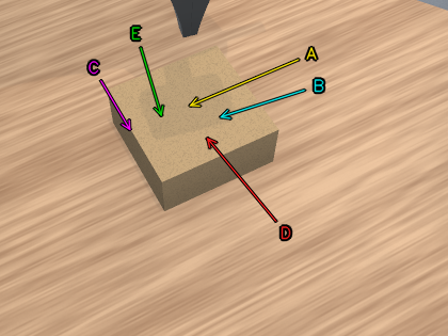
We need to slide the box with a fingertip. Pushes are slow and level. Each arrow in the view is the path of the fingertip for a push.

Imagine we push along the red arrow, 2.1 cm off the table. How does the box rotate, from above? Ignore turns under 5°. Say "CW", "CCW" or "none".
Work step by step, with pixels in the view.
The push goes from (275, 221) to (207, 138).
In the view, it goes mostly up.
The center of mass is at (191, 125). Projected to the push's height, it's at (191, 120).
The push's line passes through the center of mass.
Pushing up, through the center of mass, slides it with almost no turn.
Answer: none
